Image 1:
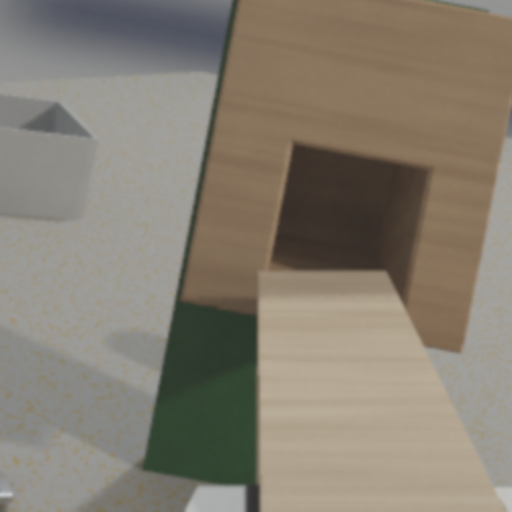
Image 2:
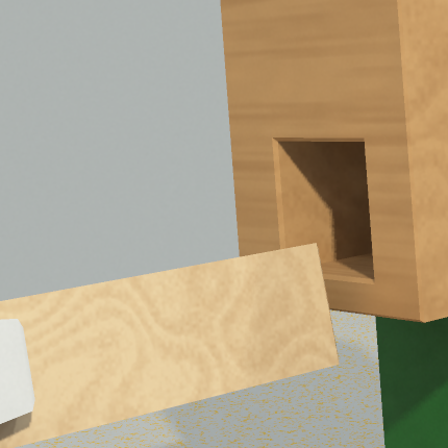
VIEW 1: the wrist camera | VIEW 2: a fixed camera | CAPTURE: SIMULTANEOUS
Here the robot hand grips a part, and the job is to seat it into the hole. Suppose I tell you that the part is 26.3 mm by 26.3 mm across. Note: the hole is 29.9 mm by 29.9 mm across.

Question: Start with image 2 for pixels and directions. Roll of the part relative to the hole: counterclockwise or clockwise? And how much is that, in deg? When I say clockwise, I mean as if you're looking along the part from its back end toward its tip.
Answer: 10° counterclockwise
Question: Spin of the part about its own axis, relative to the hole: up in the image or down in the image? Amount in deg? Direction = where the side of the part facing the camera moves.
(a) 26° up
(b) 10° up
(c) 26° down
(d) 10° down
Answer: b
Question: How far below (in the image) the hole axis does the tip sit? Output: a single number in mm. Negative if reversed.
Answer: 20.4
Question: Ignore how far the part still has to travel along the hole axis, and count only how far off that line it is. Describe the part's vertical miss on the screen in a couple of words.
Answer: Too far down
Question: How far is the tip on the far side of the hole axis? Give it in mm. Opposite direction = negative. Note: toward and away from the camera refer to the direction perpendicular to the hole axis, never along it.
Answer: 6.1
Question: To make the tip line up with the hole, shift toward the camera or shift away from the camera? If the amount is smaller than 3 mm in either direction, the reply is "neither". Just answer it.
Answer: Toward
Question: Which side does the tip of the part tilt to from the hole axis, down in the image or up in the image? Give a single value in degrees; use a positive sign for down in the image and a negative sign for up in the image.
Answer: 0
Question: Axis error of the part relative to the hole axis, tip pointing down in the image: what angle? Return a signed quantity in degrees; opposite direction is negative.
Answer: 0
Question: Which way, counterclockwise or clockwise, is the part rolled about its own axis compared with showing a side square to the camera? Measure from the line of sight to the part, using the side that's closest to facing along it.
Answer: Clockwise
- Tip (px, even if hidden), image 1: (321, 333)
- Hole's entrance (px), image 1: (347, 225)
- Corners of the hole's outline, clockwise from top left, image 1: (292, 144), (429, 170), (402, 306), (266, 280)
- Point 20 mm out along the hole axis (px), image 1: (358, 250)
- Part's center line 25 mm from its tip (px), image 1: (331, 382)
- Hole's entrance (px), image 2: (321, 208)
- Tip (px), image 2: (294, 308)
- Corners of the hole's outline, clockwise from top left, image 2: (274, 141), (361, 142), (371, 280), (284, 270)
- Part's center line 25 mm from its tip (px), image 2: (203, 327)
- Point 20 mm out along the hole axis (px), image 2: (251, 220)
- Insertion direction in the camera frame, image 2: [0.76, -0.07, 0.65]
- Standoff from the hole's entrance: 8.1 mm
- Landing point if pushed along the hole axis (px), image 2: (321, 301)
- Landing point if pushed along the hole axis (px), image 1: (318, 319)
